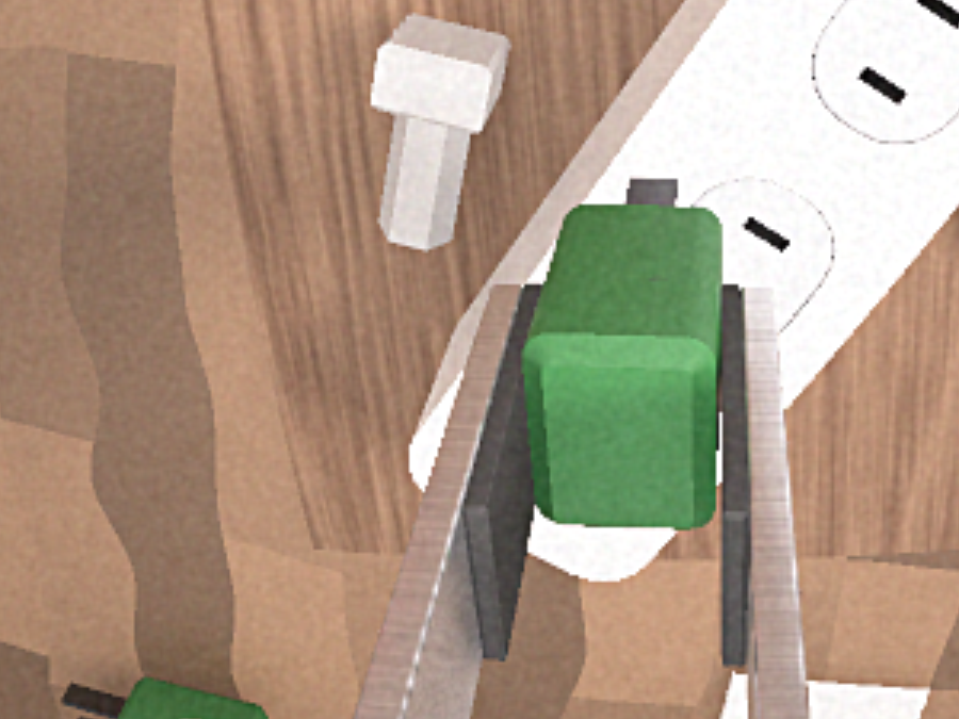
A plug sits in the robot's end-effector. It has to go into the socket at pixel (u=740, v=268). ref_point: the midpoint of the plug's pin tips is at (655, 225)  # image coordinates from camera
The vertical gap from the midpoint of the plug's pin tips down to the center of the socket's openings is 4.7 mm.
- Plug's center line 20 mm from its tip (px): (643, 300)
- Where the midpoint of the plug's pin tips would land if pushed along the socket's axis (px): (657, 210)
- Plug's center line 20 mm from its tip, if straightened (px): (645, 299)
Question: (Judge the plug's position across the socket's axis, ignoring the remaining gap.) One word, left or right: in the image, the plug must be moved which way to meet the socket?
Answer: right
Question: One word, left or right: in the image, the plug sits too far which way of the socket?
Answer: left
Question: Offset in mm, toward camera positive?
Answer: 8 mm
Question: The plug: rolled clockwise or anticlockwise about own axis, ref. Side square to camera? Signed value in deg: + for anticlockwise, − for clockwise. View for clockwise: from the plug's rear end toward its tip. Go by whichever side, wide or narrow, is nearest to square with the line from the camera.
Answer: 9
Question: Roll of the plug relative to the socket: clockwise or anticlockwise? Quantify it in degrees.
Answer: Anticlockwise, 34°
